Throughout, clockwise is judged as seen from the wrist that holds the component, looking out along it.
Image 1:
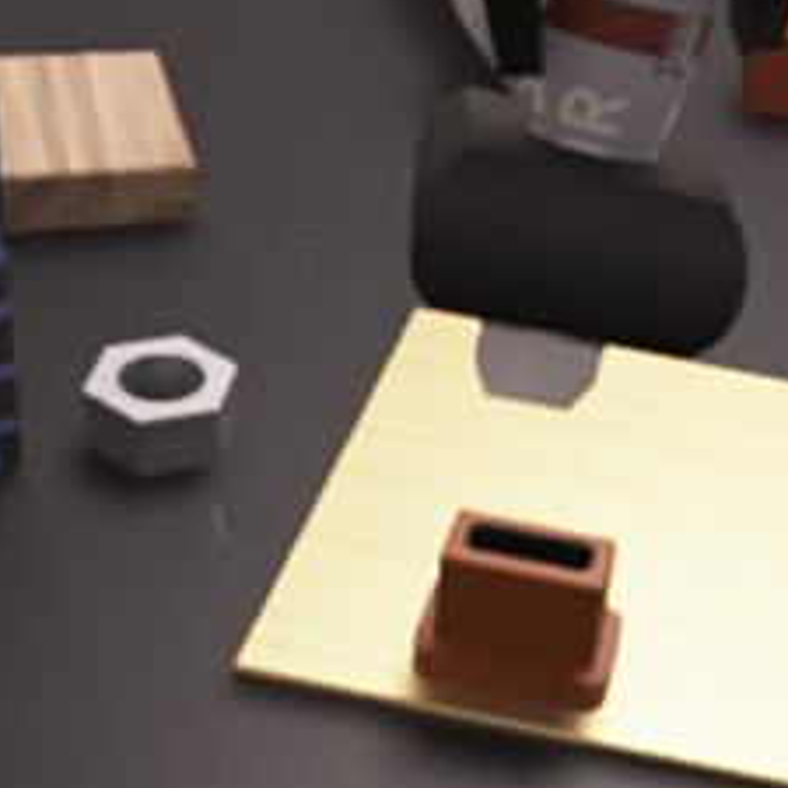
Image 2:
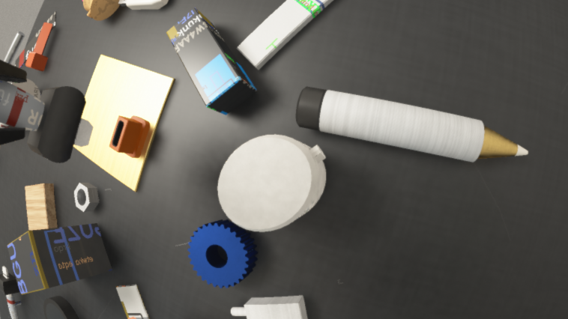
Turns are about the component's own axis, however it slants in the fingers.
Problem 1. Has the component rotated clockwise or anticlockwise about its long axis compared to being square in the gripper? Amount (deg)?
4° clockwise
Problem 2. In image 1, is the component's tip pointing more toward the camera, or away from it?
away
